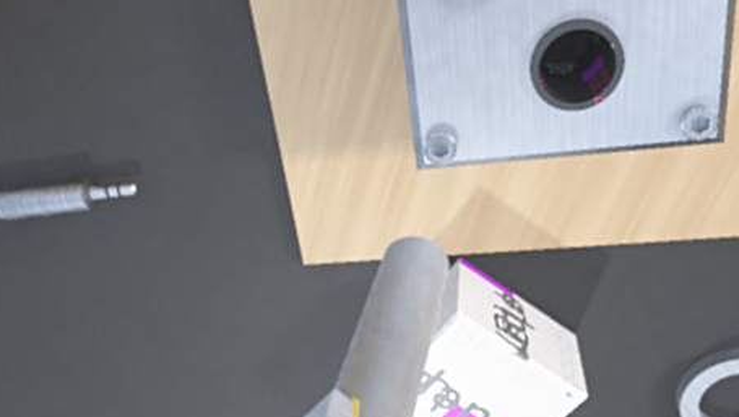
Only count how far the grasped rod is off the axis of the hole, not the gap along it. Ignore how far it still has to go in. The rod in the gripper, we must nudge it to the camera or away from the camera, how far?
To the camera, 20.0 mm.
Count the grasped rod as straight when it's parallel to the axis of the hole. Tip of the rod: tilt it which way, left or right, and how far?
6° to the left
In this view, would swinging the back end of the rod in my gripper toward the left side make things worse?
Yes
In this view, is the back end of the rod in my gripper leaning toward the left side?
Yes
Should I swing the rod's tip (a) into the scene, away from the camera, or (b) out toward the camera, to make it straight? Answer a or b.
a
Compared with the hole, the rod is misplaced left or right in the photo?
Left
